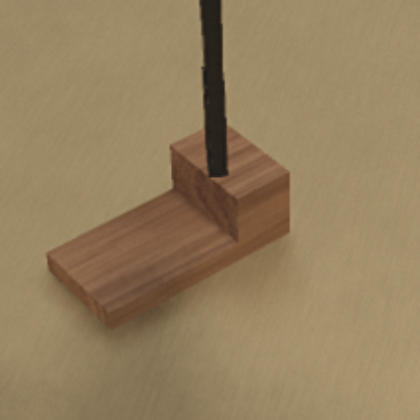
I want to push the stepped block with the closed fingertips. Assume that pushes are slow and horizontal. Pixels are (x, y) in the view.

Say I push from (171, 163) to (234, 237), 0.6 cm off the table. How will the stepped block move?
It slides, and turns clockwise by about 35° (seen from above).
